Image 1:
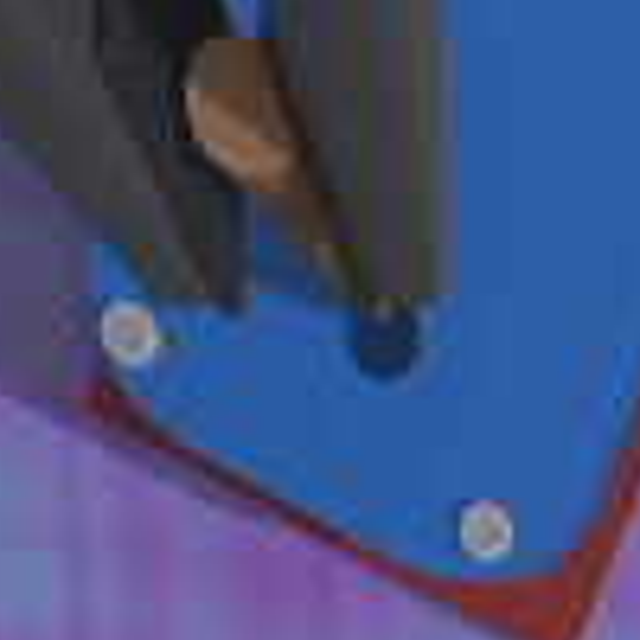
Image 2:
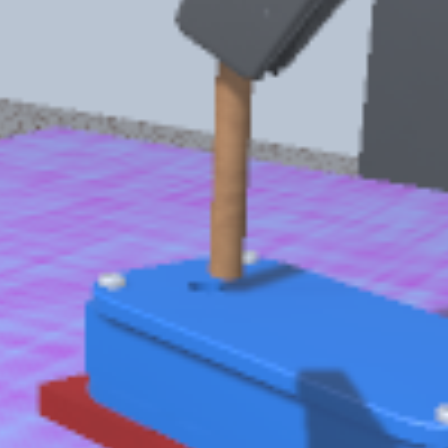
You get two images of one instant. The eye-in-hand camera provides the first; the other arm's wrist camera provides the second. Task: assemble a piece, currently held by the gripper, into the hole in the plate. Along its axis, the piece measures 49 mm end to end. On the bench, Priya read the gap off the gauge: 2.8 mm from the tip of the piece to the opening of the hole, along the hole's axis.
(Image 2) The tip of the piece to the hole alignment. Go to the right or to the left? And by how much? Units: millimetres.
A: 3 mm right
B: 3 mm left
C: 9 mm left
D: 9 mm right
B
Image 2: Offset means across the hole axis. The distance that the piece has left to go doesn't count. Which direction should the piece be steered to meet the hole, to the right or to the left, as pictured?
It should be steered to the left.
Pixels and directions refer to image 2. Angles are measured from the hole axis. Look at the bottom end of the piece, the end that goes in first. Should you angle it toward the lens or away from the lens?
toward
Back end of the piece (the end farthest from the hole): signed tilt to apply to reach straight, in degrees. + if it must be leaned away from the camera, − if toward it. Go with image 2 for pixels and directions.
5°
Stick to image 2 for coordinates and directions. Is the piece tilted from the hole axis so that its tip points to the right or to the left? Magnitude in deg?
right, 1°
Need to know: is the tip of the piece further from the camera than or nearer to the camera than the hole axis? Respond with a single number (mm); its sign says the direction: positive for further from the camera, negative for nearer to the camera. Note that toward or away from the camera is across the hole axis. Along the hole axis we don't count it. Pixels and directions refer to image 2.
-1
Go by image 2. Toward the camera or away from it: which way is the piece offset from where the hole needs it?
Toward
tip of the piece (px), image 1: (366, 275)
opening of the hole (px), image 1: (380, 332)
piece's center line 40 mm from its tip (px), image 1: (276, 149)
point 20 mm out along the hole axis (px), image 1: (318, 296)
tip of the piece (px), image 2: (226, 273)
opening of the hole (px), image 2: (206, 286)
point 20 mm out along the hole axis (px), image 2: (213, 165)
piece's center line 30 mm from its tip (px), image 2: (233, 89)
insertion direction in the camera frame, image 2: [-0.08, 0.93, 0.35]
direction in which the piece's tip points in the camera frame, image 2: [-0.06, 0.90, 0.44]
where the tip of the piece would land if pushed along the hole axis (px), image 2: (225, 289)
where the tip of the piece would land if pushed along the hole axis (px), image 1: (374, 281)
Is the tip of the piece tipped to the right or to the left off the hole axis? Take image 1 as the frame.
left
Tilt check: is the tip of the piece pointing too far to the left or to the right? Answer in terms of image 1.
left
